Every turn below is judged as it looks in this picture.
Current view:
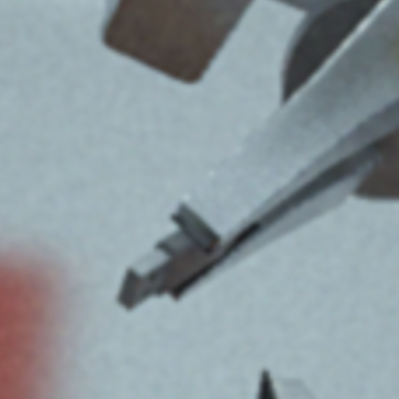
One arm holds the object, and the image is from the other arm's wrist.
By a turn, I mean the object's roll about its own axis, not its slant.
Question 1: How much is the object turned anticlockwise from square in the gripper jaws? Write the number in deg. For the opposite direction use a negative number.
10
